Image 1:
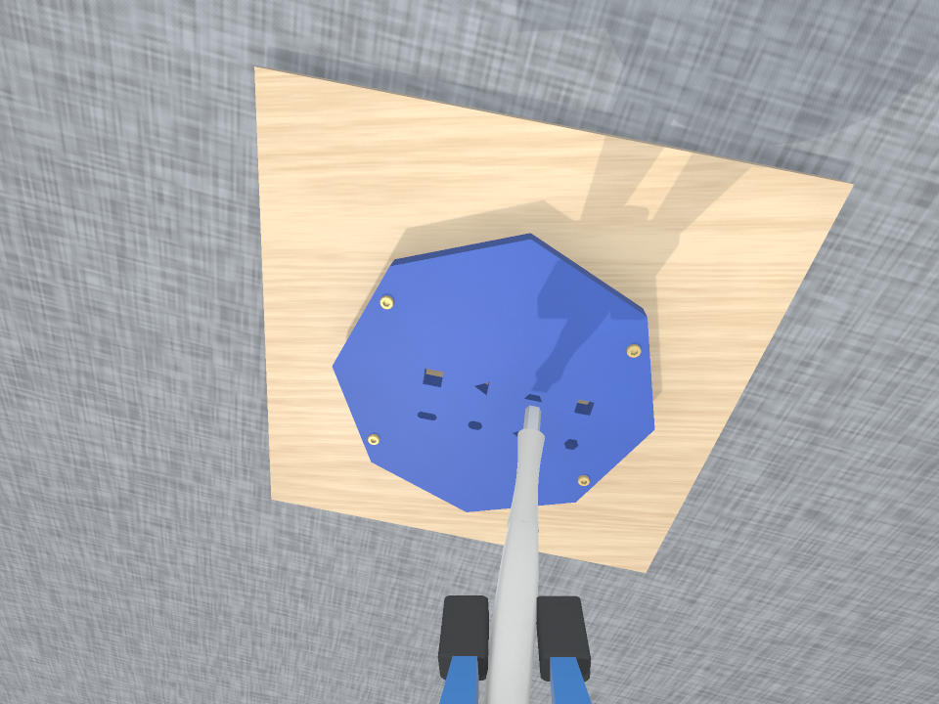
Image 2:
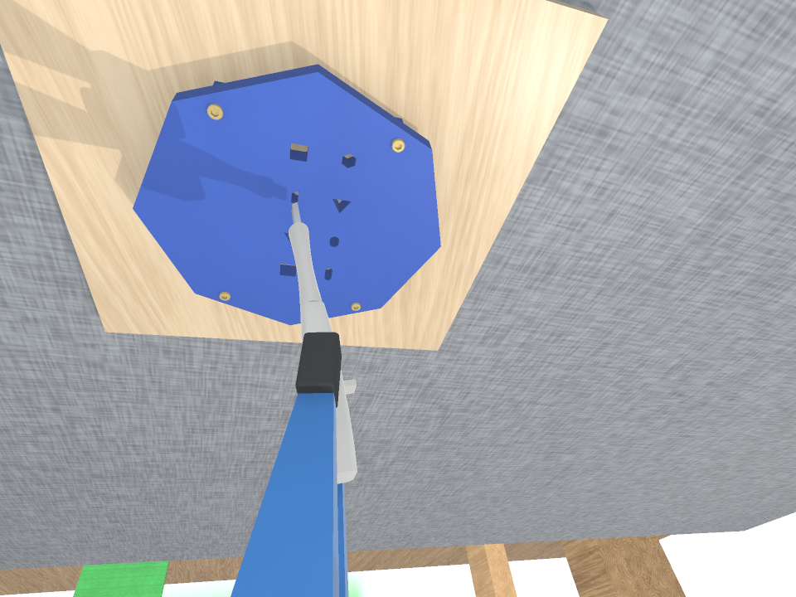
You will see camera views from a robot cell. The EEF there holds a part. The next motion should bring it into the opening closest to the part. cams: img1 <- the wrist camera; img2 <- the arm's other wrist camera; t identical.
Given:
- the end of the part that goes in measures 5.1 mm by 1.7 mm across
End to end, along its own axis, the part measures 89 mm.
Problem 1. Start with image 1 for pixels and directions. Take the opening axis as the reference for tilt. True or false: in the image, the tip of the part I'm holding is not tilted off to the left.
True
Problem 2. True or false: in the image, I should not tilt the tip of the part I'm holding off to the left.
False
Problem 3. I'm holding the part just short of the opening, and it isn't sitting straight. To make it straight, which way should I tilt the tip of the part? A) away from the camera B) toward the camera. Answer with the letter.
A
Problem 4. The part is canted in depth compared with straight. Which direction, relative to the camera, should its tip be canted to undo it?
Away from the camera
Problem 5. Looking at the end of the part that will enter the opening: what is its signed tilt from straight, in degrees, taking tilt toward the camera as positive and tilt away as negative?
8°
